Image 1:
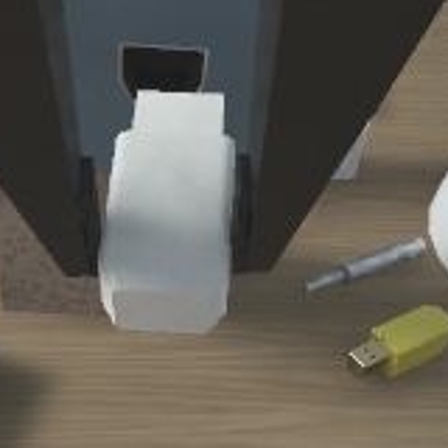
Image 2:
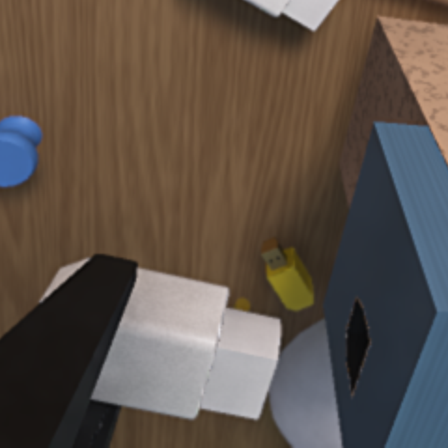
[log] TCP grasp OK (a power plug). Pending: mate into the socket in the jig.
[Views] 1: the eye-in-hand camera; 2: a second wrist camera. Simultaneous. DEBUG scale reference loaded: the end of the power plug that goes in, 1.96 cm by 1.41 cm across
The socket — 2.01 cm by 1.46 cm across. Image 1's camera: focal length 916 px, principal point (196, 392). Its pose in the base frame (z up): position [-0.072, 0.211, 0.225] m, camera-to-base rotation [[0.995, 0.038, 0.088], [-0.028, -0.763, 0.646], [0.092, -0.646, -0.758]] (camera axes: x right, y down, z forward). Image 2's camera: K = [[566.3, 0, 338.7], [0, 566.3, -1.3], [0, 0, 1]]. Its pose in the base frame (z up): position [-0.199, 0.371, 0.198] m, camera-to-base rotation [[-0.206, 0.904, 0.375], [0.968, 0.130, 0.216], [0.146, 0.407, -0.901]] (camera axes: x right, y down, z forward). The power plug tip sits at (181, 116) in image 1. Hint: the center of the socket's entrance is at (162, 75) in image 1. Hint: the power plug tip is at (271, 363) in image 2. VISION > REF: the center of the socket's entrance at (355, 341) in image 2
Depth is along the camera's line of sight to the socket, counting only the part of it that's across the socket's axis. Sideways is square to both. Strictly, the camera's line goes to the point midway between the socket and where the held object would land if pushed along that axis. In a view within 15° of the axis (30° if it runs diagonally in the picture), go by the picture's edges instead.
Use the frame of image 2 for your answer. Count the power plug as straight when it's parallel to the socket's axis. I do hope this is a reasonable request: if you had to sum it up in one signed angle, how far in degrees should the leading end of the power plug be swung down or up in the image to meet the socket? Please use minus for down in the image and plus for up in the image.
+10.2°
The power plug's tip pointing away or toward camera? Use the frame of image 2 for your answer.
toward
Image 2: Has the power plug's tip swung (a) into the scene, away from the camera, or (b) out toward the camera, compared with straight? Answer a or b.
b
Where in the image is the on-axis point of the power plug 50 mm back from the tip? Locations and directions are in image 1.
(163, 287)
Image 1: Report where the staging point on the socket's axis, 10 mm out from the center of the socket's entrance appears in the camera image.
(162, 98)
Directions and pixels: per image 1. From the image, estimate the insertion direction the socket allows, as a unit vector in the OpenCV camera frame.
[-0.03, -0.76, 0.65]
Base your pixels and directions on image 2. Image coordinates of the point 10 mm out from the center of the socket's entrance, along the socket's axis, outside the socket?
(318, 341)
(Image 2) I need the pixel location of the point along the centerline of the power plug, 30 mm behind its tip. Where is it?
(152, 338)
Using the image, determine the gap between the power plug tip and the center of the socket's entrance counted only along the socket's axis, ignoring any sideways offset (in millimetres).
21.7 mm
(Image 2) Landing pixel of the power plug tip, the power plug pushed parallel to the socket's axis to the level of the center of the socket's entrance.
(354, 362)
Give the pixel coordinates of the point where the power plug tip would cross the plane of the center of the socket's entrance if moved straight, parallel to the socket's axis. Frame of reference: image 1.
(179, 66)
